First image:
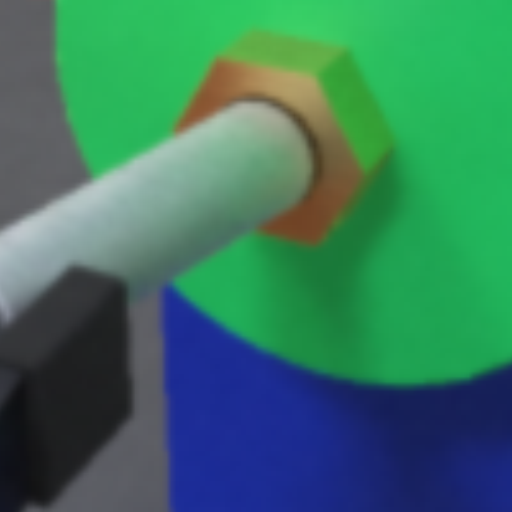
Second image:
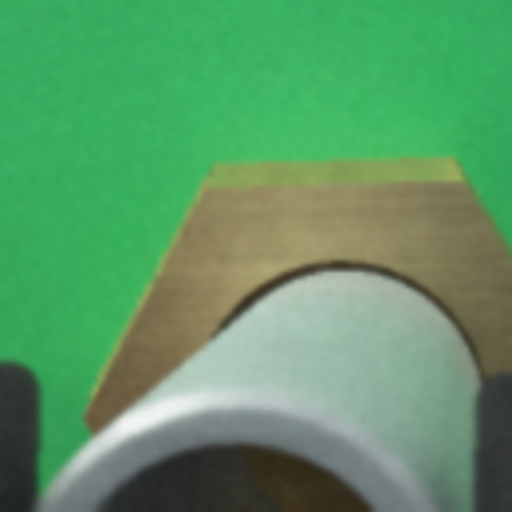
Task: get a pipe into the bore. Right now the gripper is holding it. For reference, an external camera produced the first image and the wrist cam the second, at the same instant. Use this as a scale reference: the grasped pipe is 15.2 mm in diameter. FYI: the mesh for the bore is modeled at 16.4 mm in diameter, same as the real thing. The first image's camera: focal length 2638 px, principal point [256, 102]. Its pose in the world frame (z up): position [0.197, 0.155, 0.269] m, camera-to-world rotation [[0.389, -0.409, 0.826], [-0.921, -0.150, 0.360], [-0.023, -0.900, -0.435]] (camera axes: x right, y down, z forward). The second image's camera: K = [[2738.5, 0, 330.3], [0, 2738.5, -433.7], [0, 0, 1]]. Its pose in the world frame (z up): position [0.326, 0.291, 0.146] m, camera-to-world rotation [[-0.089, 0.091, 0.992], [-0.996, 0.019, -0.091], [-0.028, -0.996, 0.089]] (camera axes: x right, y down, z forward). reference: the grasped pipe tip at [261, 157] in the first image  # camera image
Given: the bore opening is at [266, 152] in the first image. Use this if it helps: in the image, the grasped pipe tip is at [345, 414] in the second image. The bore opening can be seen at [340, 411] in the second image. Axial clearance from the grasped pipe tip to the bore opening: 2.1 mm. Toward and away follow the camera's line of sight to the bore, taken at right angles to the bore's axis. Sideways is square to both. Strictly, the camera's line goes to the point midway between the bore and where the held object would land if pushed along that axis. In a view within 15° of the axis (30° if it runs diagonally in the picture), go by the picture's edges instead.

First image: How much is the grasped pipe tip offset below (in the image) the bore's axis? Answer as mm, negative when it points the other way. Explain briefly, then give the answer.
Leading end at [261, 157], bore at [266, 152]
Gap along the axis ≈ 2.1 mm
Pushed straight in, it lands at [268, 150]
Its miss has a component of 0.0 px toward the top of the picture
Scale that way ≈ 7.61 px/mm
Offset = 0.0 / 7.61 = 0.0 mm
Final answer: 0.0

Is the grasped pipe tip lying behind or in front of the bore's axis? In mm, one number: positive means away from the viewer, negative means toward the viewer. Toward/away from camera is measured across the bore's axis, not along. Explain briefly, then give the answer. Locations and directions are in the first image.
The first image: leading end at [261, 157], bore at [266, 152]
The second image: leading end at [345, 414], bore at [340, 411]
Let g be the gap along the axis, d the offset away from the first image's camera, and s the offset downward in the first image
s ≈ 0.0 mm
In the first image it looks 1.0 mm out along the axis: 0.62 g + 0.78 d = 1.0
In the second image it looks 0.2 mm across the axis (right is positive): -0.68 d + 0.74 s = 0.2
Solving: g = 2.0 mm, d = -0.3 mm
Final answer: -0.3

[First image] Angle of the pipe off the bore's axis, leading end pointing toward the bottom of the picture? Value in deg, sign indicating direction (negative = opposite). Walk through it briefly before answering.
Leading end at [261, 157]
50 mm back along its center line: [37, 287]
If it were straight, that would be at [58, 334]
The difference has a component of 49.2 px toward the top of the picture
At about 8.65 px/mm, that's 49.2 / 8.65 = 5.7 mm
Its rear end leans asin(5.7 / 50) = 7° that way, so its leading end points toward the bottom of the picture
Final answer: 7
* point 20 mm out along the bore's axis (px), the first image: [192, 217]
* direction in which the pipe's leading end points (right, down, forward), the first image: [0.52, -0.29, 0.81]
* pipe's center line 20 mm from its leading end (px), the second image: [322, 461]
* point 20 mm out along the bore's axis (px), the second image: [342, 501]
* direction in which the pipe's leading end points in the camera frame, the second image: [0.06, 0.19, 0.98]
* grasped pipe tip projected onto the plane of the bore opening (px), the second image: [345, 406]

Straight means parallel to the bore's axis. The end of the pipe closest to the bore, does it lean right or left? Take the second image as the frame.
It leans right.

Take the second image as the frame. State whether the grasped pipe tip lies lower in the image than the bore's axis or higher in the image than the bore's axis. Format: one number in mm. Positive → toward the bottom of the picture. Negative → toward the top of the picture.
-0.3

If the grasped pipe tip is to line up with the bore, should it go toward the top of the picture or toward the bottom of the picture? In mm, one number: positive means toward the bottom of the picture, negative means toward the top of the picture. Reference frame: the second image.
0.3
